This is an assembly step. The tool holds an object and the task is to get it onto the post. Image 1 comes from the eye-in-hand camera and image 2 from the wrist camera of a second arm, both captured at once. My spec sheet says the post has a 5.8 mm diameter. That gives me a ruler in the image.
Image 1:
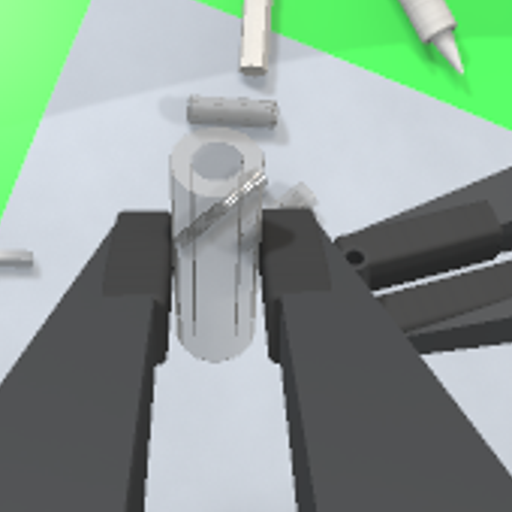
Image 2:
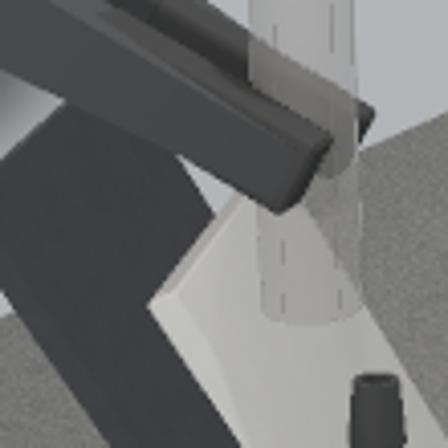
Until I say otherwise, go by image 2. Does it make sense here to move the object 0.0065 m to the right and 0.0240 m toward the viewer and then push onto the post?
Yes. It's already straight, so go ahead.
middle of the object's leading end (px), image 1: (215, 329)
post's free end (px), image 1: (354, 257)
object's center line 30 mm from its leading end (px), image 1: (216, 192)
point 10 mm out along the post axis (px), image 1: (360, 215)
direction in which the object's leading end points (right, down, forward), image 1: [0.00, 0.68, 0.74]
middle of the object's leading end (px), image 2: (311, 310)
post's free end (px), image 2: (376, 379)
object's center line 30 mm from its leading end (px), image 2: (302, 42)
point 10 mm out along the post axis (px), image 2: (374, 279)
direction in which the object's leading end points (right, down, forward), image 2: [0.02, 0.94, 0.33]
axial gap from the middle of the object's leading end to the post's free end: 0.0002 m
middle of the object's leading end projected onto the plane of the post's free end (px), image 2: (311, 312)
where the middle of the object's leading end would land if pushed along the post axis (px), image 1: (215, 330)

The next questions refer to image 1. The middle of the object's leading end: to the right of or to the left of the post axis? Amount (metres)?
left, 0.0198 m
